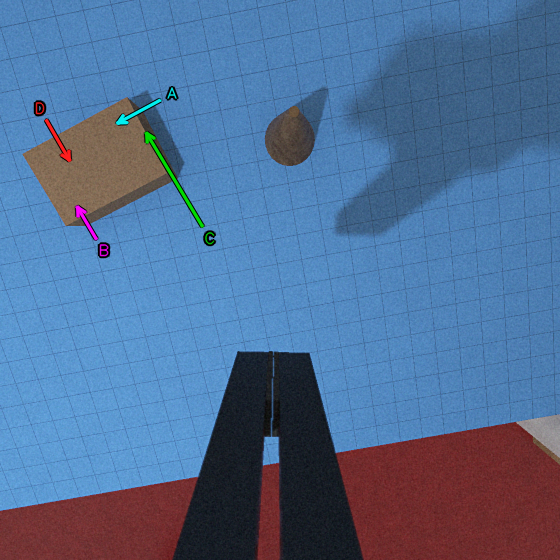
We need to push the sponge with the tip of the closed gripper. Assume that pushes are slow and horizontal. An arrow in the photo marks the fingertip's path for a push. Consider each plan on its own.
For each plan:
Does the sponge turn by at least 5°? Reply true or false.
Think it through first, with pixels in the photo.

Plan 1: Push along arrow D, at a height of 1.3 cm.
Center of mass: (104, 166)
Path: (46, 120) to (69, 159)
Looking along the push, its line passes 2.3 cm right of the center of mass.
Pushing on the right turns it counterclockwise.
Answer: true

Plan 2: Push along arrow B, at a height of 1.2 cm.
Center of mass: (104, 166)
Path: (96, 238) to (77, 207)
Looking along the push, its line passes 3.8 cm left of the center of mass.
Pushing on the left turns it clockwise.
Answer: true
